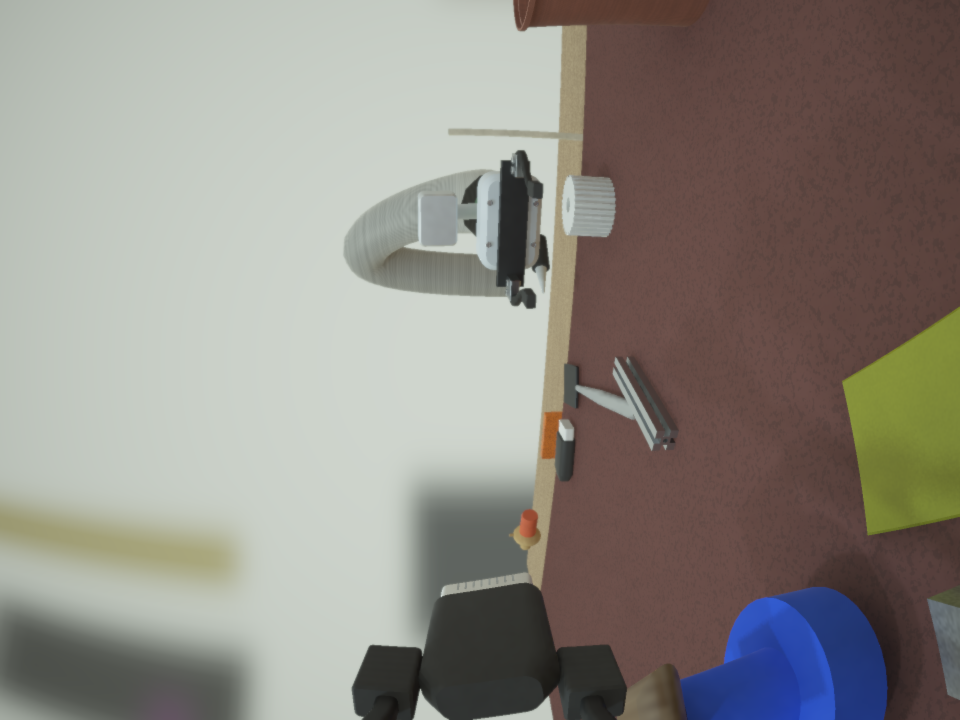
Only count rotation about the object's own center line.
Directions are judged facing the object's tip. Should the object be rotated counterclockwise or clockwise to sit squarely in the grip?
counterclockwise

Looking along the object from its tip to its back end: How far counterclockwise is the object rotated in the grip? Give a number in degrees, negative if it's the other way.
-10

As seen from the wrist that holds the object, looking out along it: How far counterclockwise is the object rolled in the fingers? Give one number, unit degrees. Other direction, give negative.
10

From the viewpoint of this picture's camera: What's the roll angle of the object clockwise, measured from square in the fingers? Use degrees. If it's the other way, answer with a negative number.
-10
